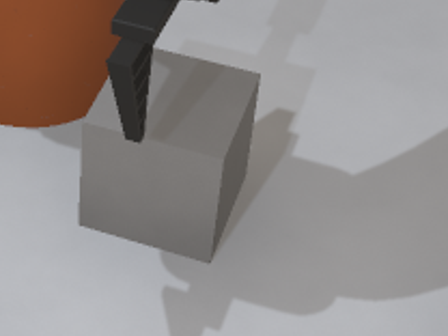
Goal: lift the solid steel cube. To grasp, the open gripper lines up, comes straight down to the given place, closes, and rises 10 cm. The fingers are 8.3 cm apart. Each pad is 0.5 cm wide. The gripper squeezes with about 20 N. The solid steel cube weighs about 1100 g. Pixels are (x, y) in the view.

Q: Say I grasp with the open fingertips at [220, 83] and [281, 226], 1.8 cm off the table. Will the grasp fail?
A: Yes.
